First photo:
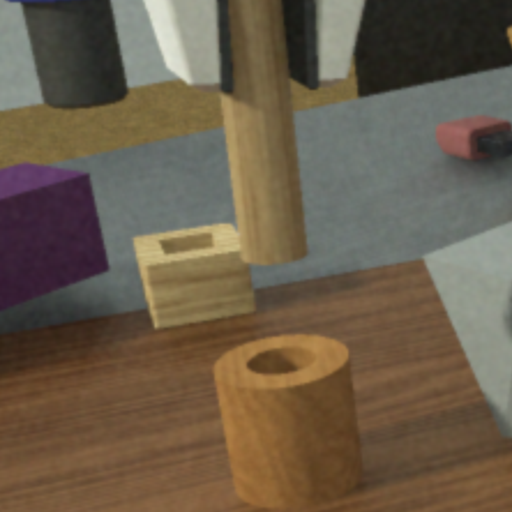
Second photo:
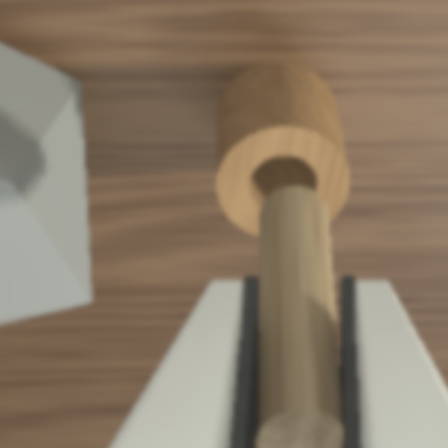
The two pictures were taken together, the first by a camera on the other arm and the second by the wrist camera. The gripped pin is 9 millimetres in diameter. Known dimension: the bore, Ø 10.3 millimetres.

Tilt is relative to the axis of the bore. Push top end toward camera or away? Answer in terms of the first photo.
toward

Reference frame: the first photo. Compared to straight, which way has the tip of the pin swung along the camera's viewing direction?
Toward the camera

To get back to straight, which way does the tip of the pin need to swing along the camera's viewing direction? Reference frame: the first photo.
Away from the camera

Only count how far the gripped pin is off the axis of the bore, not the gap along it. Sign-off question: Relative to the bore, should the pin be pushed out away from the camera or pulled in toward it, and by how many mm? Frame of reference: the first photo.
Out away from the camera, 8 mm

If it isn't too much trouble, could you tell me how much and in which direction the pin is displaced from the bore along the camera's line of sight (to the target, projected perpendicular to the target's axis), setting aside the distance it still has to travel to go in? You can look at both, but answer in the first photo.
8 mm toward the camera

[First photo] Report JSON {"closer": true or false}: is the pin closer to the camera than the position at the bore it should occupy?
{"closer": true}

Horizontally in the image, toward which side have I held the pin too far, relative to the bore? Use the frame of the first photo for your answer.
The right.

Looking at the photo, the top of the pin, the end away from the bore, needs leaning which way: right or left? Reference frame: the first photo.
left
